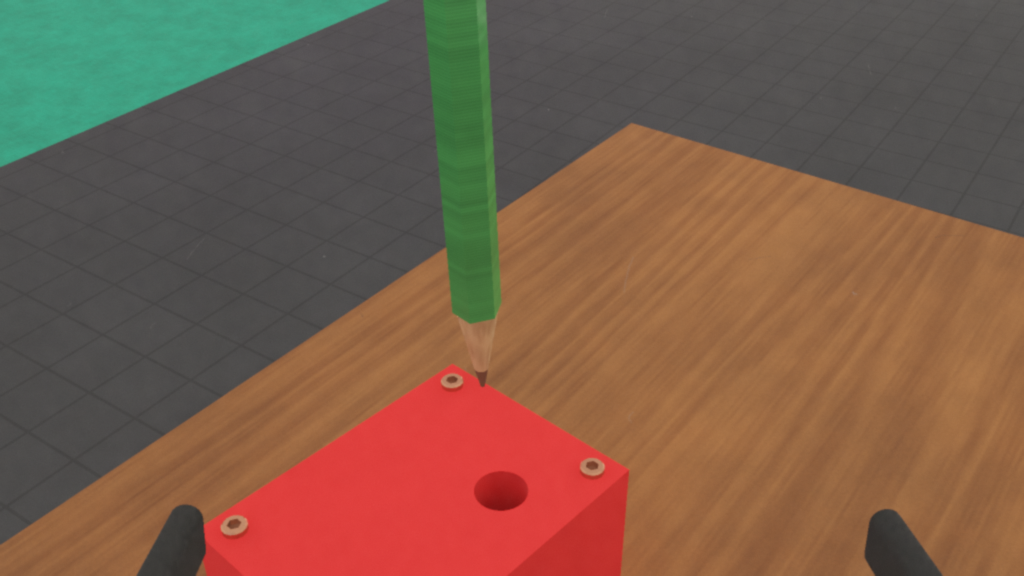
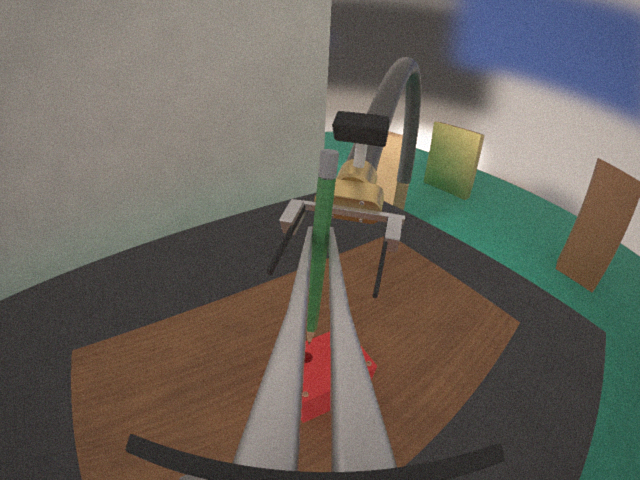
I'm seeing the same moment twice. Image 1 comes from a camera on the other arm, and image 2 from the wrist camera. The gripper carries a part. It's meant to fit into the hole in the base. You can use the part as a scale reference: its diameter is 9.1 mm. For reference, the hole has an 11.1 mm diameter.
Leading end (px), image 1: (482, 385)
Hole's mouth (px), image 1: (501, 490)
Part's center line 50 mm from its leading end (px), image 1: (466, 161)
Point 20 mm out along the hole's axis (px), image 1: (499, 416)
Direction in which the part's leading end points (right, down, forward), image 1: [0.03, 0.78, 0.63]
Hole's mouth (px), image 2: (306, 357)
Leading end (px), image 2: (309, 344)
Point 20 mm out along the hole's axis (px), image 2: (306, 344)
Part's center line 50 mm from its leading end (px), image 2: (314, 296)
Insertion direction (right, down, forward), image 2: [-0.04, 0.84, 0.54]
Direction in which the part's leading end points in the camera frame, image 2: [-0.09, 0.87, 0.48]
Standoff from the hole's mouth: 25 mm
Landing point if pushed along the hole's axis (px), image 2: (308, 361)
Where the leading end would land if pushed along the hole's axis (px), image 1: (485, 480)
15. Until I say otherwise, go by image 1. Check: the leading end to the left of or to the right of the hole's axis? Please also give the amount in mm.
Left, 3 mm
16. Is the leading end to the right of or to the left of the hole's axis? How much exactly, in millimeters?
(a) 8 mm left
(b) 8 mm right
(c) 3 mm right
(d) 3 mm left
d
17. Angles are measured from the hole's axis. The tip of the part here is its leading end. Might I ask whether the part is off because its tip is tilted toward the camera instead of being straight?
No
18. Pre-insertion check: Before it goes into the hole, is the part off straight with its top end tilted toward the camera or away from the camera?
Its top end is tilted 4° toward the camera.
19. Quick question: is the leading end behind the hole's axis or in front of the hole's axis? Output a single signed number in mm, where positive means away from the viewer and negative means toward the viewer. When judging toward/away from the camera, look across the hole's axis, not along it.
3
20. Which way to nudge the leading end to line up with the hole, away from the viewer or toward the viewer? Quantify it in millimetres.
Toward, 3 mm
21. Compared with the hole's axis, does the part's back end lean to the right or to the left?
Left
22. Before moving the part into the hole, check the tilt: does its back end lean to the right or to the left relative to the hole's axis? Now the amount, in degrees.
Left, 2°
